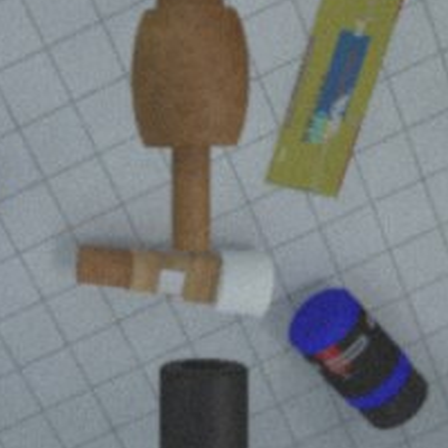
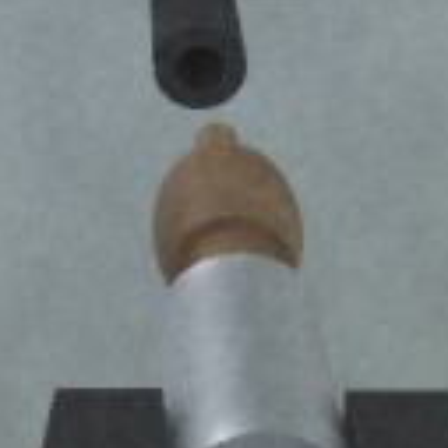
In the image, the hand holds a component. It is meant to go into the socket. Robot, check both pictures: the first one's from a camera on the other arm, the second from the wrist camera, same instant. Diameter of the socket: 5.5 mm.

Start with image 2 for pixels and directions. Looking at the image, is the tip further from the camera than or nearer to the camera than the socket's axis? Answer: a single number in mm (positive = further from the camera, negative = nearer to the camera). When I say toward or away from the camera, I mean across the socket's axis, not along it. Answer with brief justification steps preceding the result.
Image 2: tip at [215, 141], socket at [200, 67]
Image 1: tip at [191, 249], socket at [203, 365]
Let g be the gap along the axis, d the offset away from image 2's camera, and s the offset to the right in image 2
s ≈ 0.8 mm
In image 2 it looks 8.1 mm out along the axis: 0.37 g + 0.93 d = 8.1
In image 1 it looks 14.3 mm out along the axis: 0.98 g + 0.18 d - 0.04 s = 14.3
Solving: g = 14.1 mm, d = 3.1 mm
Answer: 3.1
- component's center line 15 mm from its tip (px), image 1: [190, 127]
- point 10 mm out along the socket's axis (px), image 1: [203, 284]
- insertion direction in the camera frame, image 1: [0.01, 1.00, 0.09]
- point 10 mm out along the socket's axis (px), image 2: [203, 101]
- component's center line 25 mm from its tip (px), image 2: [229, 250]
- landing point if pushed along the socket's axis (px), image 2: [209, 91]
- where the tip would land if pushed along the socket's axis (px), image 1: [191, 361]
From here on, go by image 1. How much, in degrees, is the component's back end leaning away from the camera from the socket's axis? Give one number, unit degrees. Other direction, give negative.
0
